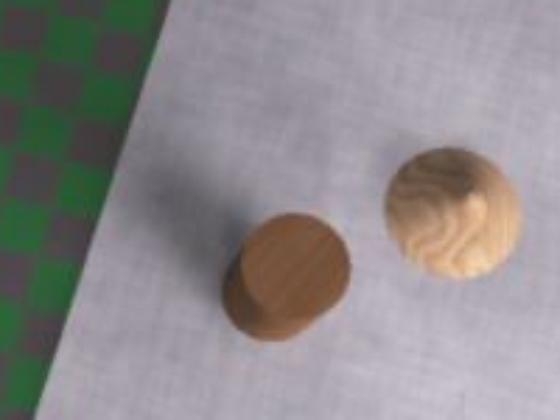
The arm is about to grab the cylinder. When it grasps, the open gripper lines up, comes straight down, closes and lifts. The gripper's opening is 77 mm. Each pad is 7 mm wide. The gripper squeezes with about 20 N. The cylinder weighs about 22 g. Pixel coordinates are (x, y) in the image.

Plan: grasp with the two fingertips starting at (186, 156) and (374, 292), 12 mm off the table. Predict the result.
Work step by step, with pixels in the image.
Way in: clear.
The fingers overlap it by 29 mm from their tips.
They only catch its edge, so the first finger pushes it aside.
Answer: A finger catches its edge, and pushes it aside.
